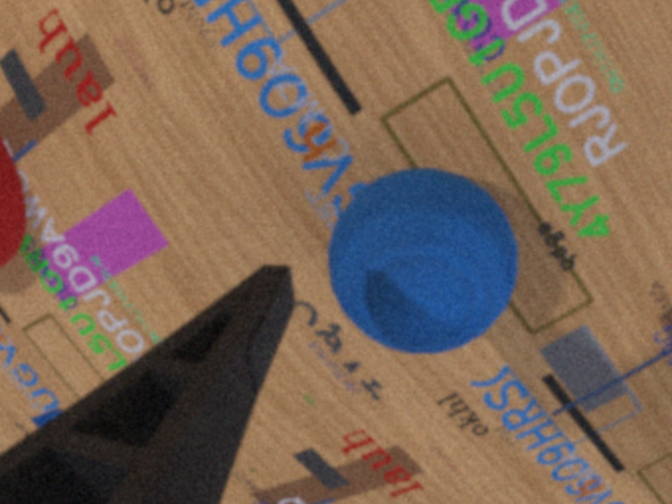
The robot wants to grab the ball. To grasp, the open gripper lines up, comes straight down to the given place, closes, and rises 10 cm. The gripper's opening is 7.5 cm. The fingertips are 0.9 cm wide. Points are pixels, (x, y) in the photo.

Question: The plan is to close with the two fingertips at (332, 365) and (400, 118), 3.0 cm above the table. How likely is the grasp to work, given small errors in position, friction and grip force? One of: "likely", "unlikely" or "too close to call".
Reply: too close to call
